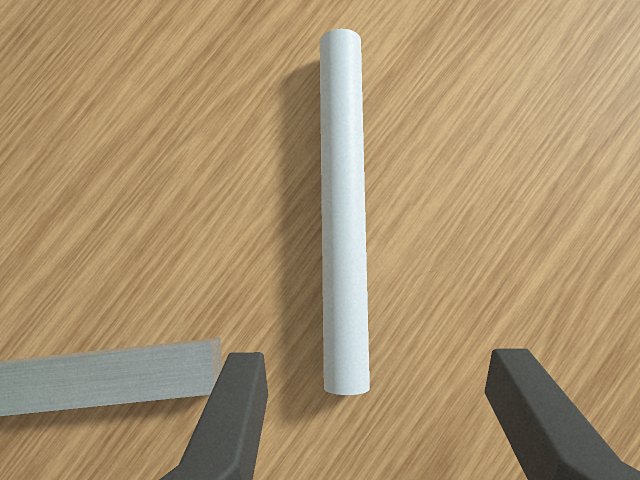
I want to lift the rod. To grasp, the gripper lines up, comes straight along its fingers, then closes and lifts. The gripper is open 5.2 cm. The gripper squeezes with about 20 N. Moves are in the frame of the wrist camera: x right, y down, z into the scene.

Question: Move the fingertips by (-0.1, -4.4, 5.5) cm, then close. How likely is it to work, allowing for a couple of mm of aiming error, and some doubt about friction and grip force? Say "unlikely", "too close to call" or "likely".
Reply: unlikely
